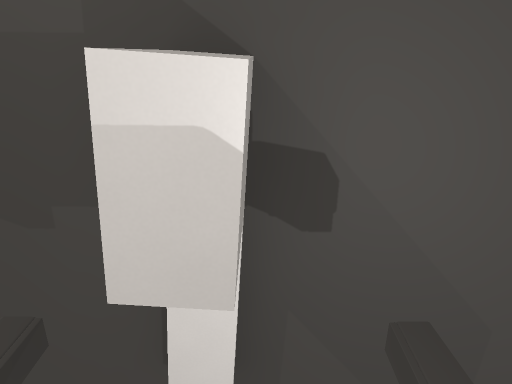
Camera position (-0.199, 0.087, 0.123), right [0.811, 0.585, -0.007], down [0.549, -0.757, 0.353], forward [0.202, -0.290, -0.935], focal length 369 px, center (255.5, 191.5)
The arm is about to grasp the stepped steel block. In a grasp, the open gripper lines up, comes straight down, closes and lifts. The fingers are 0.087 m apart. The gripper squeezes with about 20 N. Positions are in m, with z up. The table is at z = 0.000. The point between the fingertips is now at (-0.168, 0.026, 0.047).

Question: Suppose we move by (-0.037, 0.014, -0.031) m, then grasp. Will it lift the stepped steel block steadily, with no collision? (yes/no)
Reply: yes

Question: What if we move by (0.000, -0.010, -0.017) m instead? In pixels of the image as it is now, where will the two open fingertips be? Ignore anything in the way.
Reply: (62, 313) and (345, 317)

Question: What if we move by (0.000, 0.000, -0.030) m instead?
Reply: (94, 267) and (357, 270)

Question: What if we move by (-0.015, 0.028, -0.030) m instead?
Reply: (94, 177) and (382, 180)

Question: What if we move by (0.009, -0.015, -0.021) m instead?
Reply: (87, 327) and (353, 331)

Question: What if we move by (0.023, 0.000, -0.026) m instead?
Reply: (153, 308) and (413, 311)
